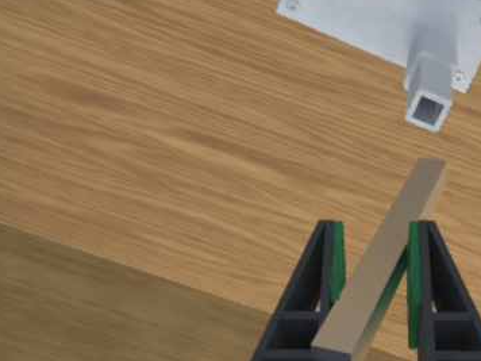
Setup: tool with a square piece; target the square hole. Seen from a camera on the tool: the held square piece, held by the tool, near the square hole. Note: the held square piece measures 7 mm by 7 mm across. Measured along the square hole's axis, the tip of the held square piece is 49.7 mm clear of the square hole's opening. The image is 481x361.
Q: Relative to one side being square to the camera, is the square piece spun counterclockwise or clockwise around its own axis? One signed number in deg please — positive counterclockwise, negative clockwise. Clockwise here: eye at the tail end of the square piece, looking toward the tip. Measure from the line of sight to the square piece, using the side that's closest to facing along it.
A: 21

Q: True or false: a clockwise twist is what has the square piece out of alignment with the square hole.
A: False

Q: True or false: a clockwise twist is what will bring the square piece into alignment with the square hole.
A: True

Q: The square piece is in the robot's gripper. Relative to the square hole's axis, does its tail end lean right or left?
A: left

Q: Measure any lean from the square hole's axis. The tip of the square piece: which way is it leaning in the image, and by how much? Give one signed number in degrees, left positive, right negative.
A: -12°

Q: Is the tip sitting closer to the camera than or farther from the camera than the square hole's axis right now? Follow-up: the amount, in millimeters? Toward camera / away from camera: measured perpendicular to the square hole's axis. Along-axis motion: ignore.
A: closer, 5.1 mm

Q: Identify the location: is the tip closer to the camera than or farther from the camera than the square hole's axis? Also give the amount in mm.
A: closer, 5.1 mm

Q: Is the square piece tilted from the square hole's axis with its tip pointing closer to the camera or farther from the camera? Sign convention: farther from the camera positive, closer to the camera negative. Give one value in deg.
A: 1

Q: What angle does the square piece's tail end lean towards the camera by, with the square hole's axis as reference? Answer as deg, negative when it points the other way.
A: 1

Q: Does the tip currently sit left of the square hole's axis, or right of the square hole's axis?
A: right

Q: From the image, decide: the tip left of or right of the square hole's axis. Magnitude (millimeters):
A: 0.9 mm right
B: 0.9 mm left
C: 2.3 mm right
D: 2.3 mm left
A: C

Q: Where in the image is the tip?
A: (432, 171)

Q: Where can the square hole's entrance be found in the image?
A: (427, 111)

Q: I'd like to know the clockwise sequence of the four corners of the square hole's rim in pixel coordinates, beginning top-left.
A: (421, 95), (444, 105), (434, 126), (411, 117)

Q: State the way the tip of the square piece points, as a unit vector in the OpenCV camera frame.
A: [0.32, -0.52, 0.79]

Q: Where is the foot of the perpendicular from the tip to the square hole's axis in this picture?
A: (422, 188)

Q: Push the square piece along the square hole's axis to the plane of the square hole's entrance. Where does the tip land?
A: (435, 96)
